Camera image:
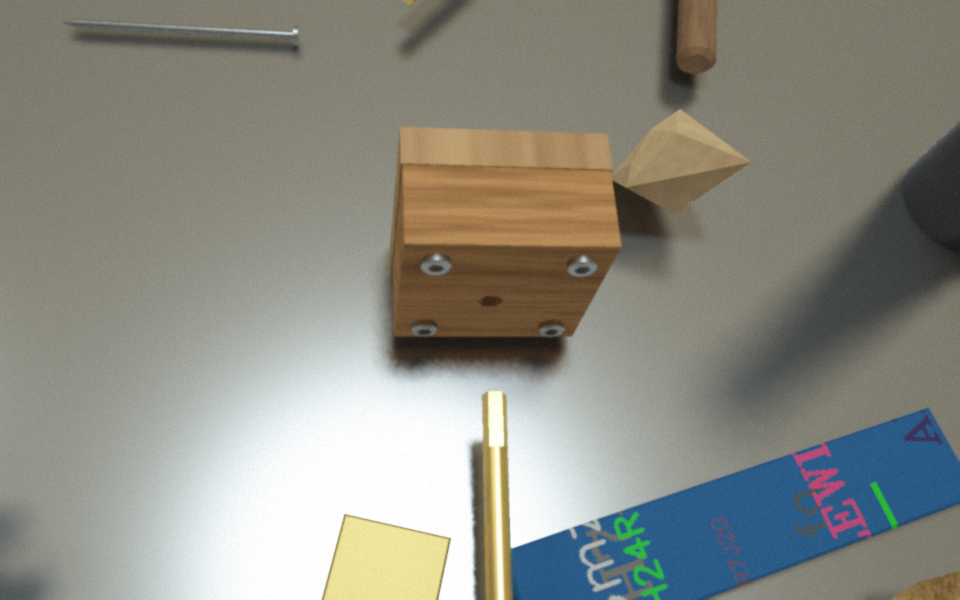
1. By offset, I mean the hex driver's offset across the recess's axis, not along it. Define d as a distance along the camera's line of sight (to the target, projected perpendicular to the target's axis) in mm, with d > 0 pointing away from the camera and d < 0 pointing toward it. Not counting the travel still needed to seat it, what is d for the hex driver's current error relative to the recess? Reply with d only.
1.4

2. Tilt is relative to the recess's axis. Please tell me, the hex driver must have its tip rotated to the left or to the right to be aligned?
To the left.

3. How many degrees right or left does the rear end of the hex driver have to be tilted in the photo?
2.2° right.

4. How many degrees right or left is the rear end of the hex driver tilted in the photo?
2.2° left.
